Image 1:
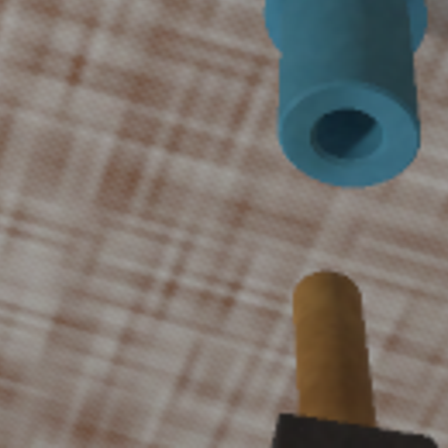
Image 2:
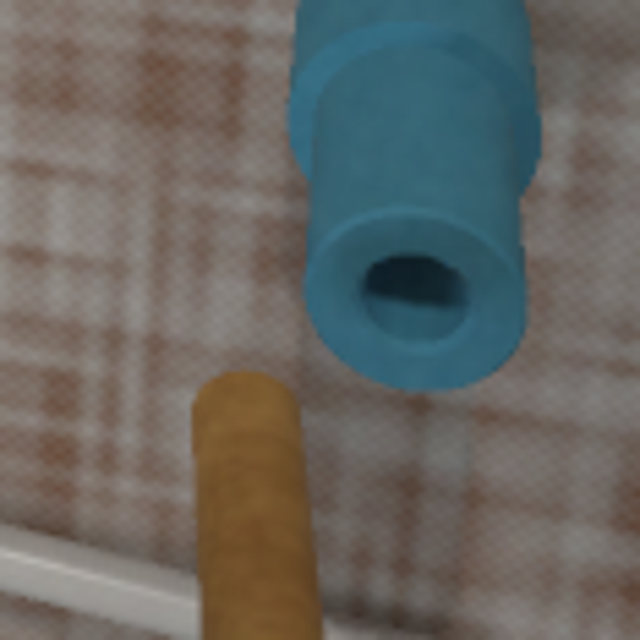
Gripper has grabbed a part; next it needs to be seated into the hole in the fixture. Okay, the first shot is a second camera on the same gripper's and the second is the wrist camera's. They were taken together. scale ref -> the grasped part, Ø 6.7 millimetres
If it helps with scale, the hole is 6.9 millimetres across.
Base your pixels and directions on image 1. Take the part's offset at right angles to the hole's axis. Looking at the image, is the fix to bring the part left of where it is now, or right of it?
The fix is to bring it right.
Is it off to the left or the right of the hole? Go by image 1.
left
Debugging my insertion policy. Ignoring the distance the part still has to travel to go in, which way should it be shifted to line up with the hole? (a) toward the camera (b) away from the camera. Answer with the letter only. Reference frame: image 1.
a
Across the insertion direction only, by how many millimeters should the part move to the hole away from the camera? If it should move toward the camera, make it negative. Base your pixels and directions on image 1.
-10.0 mm
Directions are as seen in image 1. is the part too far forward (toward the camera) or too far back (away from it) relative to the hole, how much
too far back, 10.0 mm
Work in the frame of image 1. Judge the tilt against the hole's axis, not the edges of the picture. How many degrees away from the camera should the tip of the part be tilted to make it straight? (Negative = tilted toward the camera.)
-7°
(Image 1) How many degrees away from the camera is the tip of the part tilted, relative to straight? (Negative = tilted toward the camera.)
7°
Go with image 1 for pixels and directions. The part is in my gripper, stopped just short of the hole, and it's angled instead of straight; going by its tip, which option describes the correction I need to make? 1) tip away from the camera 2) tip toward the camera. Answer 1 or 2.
2
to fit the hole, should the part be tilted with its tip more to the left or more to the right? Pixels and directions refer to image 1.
right
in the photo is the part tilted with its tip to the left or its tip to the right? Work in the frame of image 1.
left
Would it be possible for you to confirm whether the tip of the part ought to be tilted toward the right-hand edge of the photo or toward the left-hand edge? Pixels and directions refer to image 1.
It ought to be tilted toward the right-hand edge.
